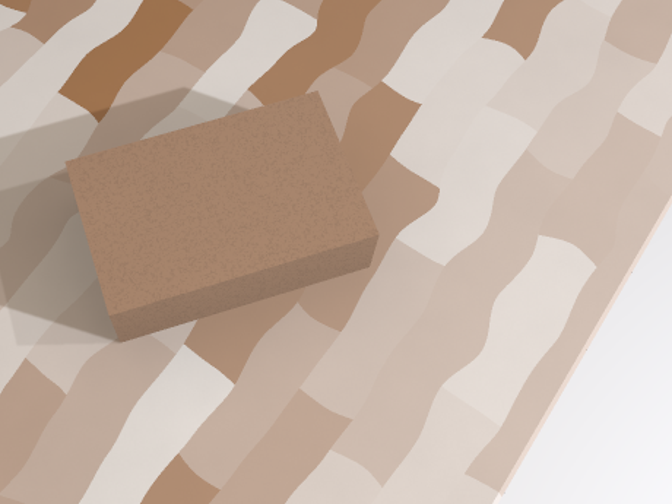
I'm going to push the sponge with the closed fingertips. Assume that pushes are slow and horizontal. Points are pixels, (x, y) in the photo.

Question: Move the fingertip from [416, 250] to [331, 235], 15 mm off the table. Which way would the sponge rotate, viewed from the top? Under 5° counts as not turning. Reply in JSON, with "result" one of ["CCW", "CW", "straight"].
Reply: {"result": "straight"}
